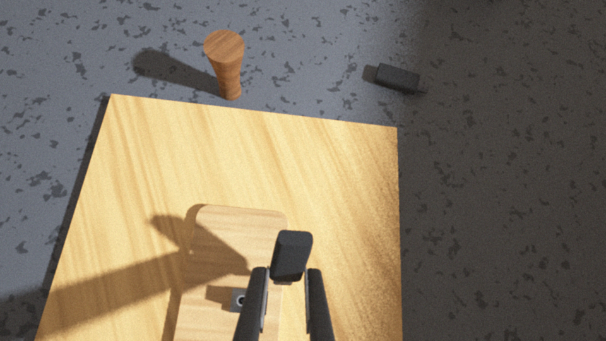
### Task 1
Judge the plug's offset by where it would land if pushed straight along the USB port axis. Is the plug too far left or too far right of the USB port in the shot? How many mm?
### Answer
Right, 13.9 mm

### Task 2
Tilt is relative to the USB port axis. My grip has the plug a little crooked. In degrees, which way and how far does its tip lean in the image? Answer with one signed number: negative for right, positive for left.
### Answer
5°

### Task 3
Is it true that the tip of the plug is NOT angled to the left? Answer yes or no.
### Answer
no

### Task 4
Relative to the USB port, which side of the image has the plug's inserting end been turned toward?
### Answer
Left

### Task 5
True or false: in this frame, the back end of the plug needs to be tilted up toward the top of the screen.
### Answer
False

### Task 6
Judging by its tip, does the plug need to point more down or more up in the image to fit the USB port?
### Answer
up

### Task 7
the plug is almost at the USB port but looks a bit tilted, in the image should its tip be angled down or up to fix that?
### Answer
its tip should be angled up.

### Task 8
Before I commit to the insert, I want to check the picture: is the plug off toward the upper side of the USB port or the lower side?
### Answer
It's off toward the upper side in the picture.

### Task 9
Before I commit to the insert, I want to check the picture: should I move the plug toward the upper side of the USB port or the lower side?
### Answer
Move it toward the lower side in the picture.

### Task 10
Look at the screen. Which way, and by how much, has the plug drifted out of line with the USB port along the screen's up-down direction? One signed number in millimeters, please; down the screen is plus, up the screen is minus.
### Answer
-7.3 mm
